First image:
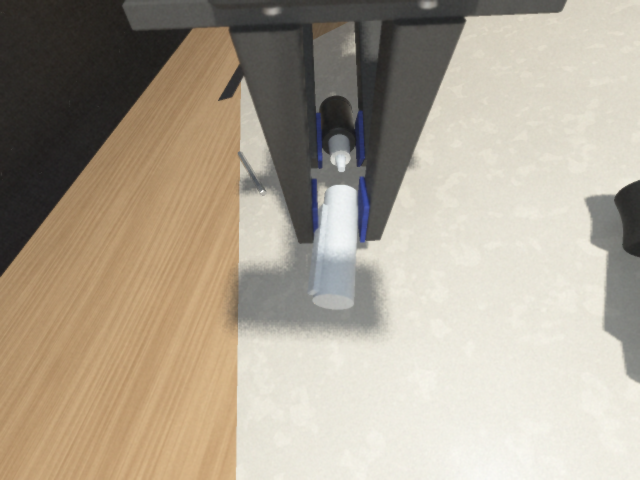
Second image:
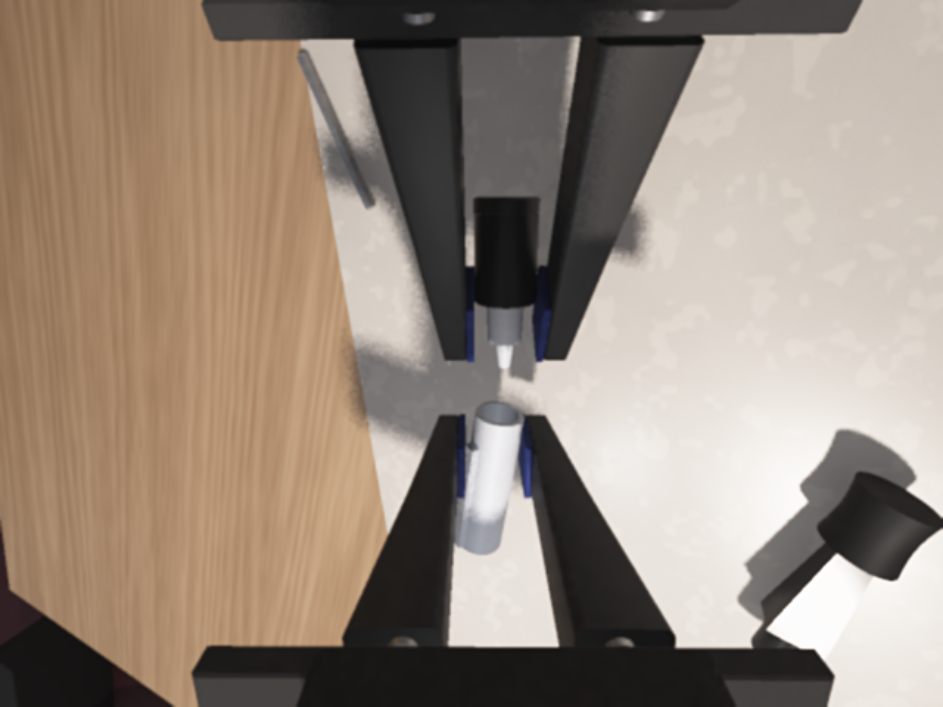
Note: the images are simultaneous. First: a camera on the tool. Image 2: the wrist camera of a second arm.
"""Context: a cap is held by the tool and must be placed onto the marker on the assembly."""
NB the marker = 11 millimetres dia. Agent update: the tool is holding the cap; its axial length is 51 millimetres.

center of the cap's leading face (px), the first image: (341, 195)
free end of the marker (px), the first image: (341, 169)
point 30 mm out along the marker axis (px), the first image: (346, 217)
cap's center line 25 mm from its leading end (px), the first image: (337, 242)
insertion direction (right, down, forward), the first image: [-0.03, -0.79, 0.61]
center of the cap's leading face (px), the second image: (500, 413)
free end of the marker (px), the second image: (504, 366)
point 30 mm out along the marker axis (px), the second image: (503, 454)
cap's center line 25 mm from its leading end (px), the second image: (489, 478)
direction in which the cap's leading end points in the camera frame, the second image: [0.12, -0.92, -0.37]
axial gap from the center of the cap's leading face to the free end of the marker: 16.1 mm
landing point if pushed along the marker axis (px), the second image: (500, 365)
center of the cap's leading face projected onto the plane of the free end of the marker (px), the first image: (339, 171)

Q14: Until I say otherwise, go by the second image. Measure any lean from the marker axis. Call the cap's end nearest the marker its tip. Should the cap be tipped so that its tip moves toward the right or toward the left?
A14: Its tip should move toward the left.

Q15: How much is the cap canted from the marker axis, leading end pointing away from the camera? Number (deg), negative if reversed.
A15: -5

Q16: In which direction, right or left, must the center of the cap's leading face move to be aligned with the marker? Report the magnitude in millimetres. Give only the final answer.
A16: 1.2 mm right

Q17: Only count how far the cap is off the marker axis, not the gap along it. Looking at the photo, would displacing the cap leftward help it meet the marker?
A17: No

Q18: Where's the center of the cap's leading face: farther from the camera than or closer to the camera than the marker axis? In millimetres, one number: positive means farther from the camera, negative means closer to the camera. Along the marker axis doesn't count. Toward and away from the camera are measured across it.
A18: 0.9

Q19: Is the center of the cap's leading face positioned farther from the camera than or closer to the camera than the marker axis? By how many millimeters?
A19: 0.9 mm farther

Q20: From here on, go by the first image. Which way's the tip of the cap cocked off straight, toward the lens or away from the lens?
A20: Toward

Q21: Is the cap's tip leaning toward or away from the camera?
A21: It's leaning toward the camera.

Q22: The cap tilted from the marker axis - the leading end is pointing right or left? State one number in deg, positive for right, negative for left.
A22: 8

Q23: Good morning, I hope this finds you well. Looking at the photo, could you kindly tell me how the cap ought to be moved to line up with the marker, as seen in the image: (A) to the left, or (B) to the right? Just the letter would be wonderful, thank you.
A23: B
